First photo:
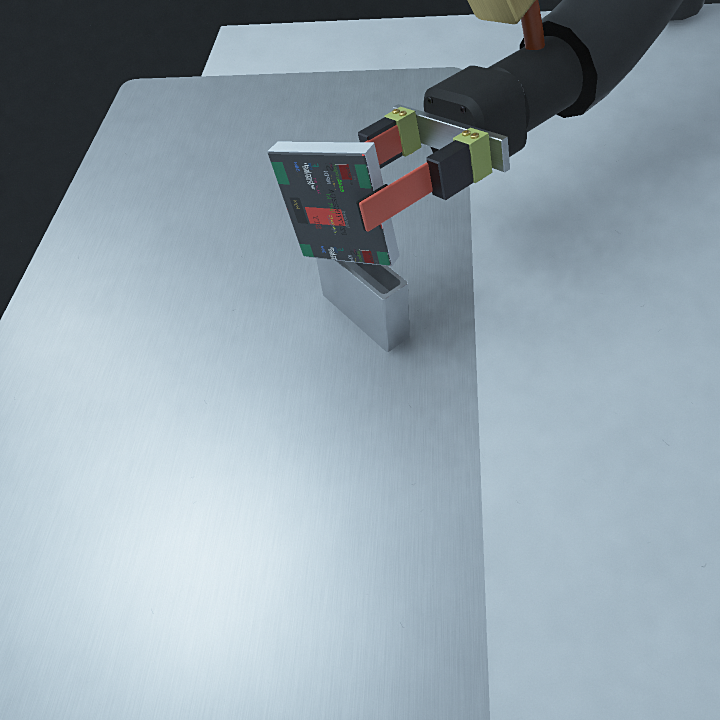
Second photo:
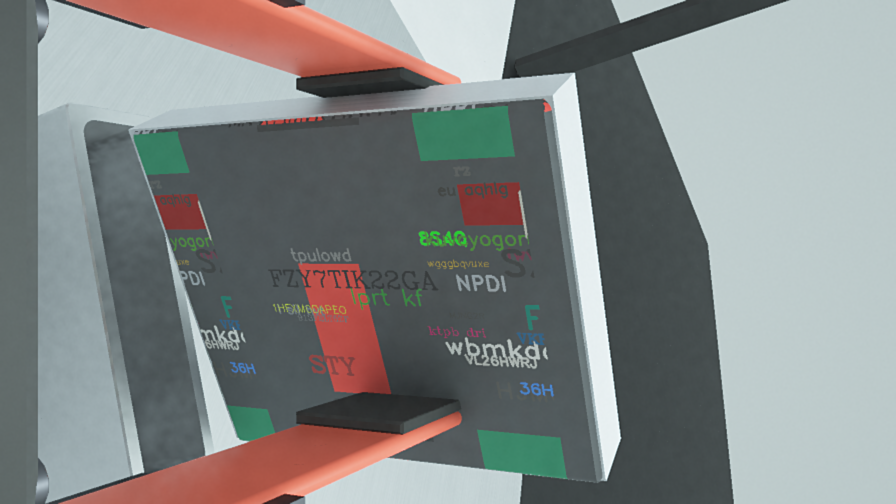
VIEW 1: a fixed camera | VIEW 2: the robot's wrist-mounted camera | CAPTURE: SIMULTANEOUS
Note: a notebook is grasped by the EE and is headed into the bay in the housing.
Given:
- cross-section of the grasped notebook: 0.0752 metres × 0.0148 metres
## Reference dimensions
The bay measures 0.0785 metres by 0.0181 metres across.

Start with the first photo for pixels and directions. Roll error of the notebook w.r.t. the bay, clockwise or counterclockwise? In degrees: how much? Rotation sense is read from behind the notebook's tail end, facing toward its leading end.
counterclockwise, 25°
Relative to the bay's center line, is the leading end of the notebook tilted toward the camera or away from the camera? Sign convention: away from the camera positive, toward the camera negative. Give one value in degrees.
-11
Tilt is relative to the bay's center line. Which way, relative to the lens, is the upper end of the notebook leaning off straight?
Away from the lens
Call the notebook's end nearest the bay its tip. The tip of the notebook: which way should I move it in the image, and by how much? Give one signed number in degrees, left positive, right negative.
7°
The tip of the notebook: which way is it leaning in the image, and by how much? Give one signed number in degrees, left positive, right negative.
-7°
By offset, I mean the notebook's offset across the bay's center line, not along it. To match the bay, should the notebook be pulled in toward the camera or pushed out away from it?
Pushed out
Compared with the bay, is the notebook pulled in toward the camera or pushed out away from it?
Pulled in
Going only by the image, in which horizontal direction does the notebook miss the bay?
Leftward
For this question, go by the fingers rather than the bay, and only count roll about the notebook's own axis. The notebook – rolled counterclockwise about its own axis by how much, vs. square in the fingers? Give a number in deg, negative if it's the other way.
26
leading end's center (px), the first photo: [350, 256]
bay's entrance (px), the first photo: [358, 260]
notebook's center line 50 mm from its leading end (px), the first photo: [332, 196]
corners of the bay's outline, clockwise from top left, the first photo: [317, 240], [336, 229], [402, 282], [383, 295]
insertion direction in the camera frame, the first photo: [0.08, 0.59, 0.80]
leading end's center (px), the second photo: [206, 284]
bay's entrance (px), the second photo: [146, 297]
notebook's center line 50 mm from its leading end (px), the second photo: [408, 288]
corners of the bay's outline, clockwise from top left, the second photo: [80, 117], [145, 127], [208, 468], [147, 490]
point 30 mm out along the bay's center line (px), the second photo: [255, 267]
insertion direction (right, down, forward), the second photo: [-0.88, 0.22, 0.41]
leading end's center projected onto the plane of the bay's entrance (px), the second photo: [171, 294]
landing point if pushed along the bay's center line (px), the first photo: [351, 266]
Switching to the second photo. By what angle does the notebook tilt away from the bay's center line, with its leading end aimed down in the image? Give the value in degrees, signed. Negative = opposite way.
-13
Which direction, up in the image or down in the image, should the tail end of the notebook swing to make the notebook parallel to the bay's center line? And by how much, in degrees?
up, 13°
